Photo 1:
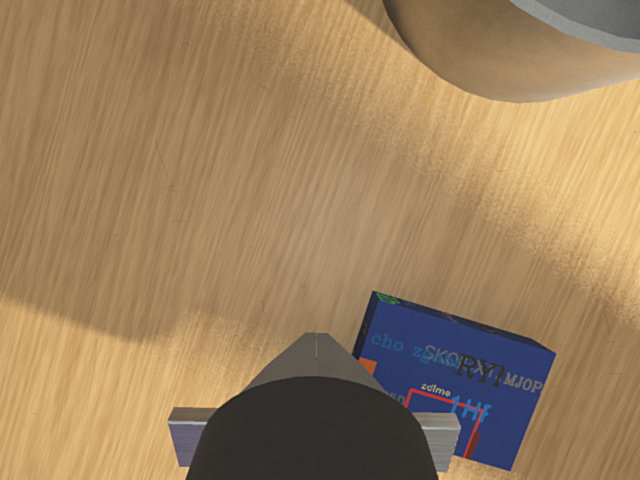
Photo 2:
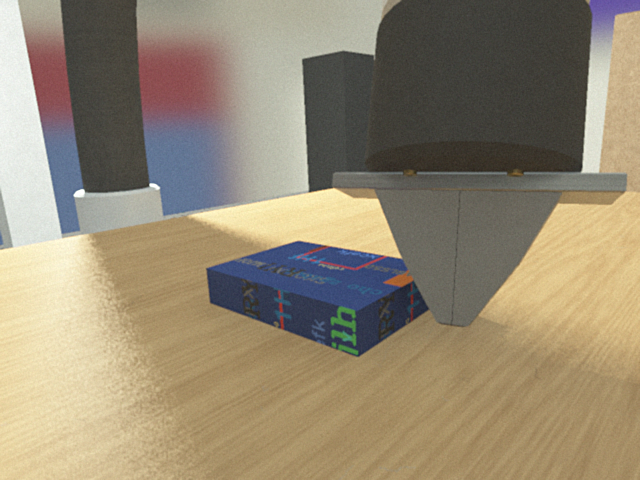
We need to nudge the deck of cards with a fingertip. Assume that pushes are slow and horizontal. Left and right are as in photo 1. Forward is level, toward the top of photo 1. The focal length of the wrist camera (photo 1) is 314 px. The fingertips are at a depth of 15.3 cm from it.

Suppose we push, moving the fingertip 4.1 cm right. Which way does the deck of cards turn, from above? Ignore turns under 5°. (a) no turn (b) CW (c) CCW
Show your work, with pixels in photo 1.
The push goes from [316, 339] to [400, 338].
In photo 1, it goes mostly right.
The center of mass is at [439, 378].
The push's line passes above the center of mass.
Pushing right, above the center of mass, turns it clockwise.
Answer: b
